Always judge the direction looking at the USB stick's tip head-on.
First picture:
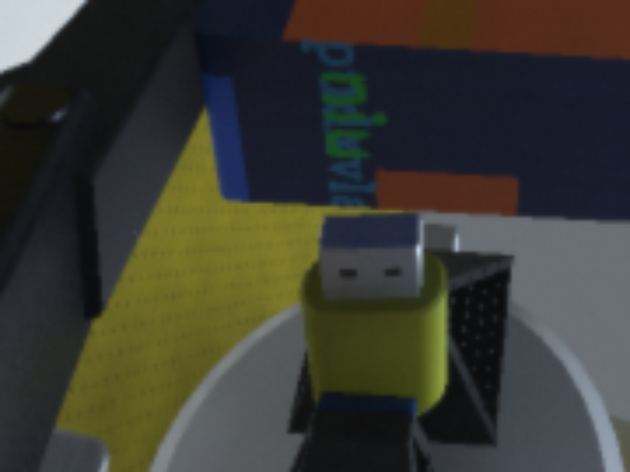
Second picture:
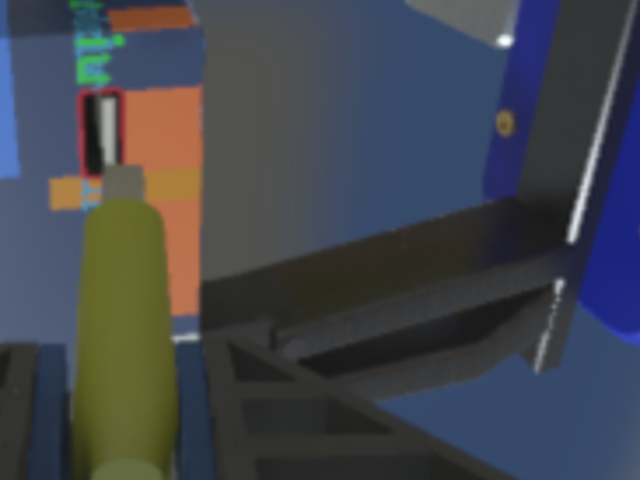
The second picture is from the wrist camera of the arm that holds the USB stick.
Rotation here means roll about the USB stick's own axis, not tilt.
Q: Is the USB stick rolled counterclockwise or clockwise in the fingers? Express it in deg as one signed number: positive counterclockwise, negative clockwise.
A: 6
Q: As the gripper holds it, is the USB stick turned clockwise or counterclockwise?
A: Counterclockwise
